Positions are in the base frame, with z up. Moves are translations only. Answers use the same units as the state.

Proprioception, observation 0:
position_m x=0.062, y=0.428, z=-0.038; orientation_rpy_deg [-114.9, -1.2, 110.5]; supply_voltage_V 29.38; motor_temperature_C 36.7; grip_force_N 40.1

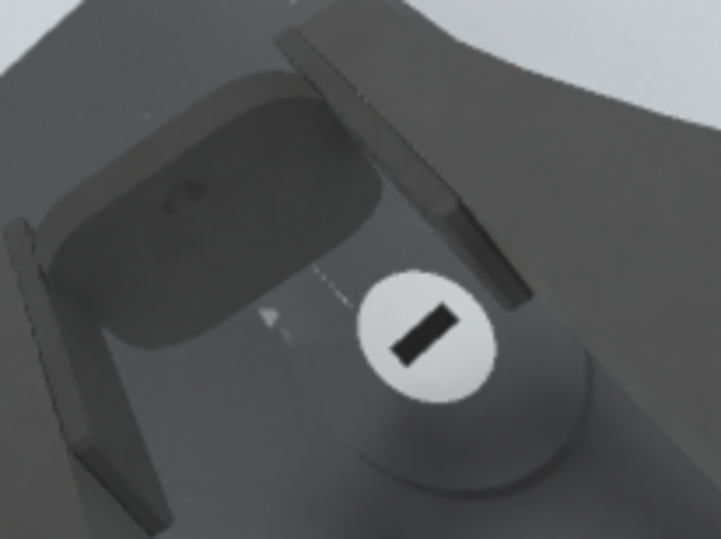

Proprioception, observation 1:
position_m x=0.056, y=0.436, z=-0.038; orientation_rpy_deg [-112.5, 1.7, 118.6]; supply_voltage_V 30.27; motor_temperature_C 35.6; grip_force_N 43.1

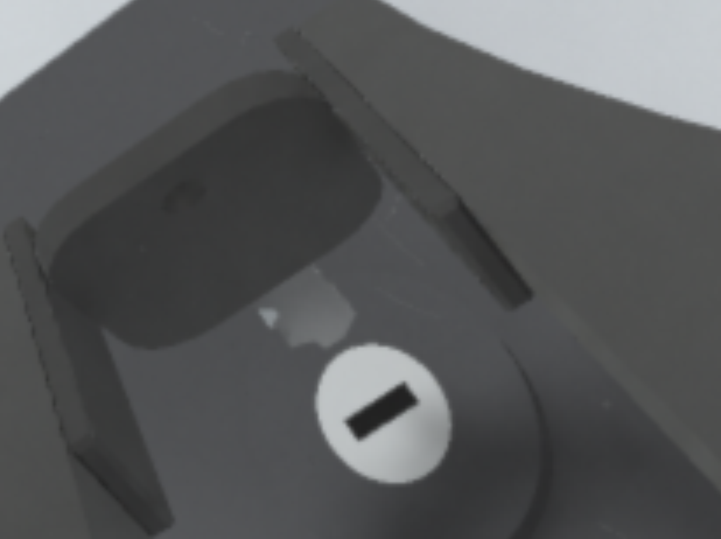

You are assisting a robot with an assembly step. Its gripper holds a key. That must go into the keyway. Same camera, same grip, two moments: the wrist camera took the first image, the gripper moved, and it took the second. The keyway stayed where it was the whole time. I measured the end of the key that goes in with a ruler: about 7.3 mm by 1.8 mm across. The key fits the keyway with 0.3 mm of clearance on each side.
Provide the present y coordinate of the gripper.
0.436 m
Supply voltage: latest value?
30.27 V
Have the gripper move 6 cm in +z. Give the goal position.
x=0.056, y=0.436, z=0.022
